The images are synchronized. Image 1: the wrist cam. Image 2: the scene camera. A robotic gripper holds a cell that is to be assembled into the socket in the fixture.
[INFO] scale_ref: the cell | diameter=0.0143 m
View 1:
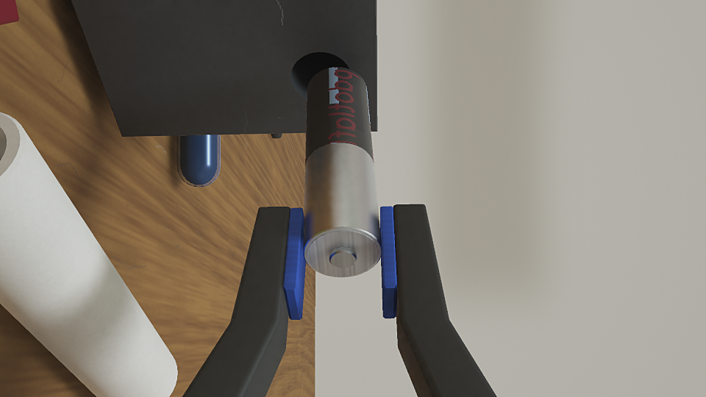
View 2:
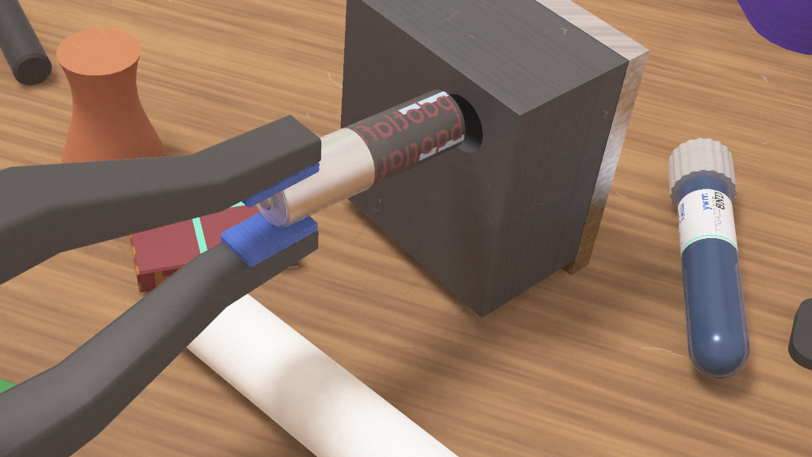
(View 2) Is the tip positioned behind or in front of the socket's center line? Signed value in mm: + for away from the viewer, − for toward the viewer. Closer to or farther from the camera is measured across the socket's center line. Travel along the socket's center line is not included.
-3

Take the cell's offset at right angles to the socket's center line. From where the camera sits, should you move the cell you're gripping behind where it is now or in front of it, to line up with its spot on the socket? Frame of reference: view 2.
Behind

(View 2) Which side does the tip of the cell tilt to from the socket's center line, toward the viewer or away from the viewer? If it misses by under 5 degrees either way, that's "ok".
ok

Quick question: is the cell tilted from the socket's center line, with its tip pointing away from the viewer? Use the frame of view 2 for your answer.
Yes

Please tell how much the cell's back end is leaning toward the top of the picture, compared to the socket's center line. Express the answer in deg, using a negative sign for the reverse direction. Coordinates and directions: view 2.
1

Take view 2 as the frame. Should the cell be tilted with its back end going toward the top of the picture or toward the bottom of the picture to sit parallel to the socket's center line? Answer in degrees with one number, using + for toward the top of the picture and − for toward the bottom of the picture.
-1

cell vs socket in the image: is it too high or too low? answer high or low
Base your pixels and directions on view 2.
high

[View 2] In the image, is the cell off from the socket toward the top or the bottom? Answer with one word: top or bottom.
top
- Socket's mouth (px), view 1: (321, 78)
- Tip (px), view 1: (337, 91)
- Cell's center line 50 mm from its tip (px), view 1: (342, 254)
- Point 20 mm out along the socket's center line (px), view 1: (317, 130)
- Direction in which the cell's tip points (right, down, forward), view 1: [-0.04, -0.70, 0.71]
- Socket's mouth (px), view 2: (461, 123)
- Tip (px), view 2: (445, 118)
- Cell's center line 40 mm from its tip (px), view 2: (306, 180)
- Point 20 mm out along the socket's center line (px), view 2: (396, 155)
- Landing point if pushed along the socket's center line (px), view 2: (462, 110)
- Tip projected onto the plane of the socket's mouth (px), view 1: (337, 78)
